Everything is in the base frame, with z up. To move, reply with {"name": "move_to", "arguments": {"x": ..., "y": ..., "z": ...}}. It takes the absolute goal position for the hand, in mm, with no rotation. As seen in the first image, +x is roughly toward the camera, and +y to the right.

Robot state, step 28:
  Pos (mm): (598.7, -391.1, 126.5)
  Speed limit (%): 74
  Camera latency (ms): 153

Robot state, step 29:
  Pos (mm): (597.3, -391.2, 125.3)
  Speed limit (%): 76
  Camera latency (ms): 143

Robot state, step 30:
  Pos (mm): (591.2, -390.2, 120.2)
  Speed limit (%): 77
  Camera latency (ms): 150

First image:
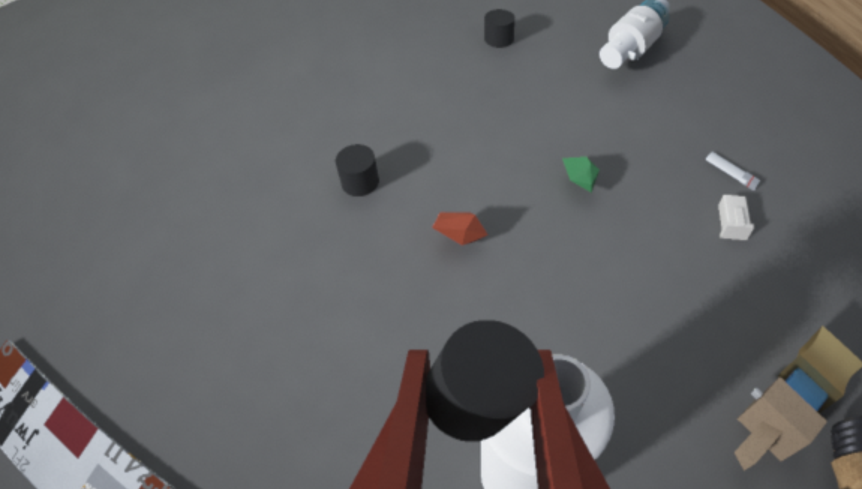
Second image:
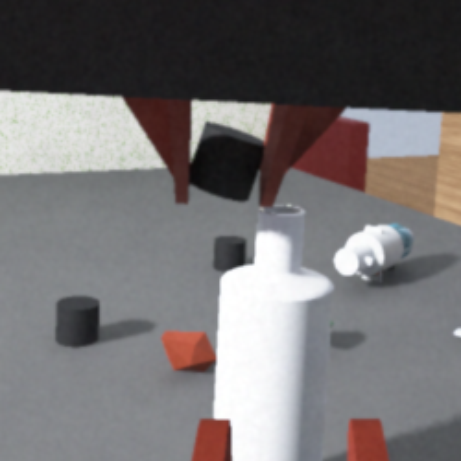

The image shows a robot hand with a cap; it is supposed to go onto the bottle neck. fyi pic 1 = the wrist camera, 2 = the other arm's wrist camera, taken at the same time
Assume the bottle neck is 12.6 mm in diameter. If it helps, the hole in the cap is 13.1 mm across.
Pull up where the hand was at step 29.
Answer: (597.3, -391.2, 125.3)
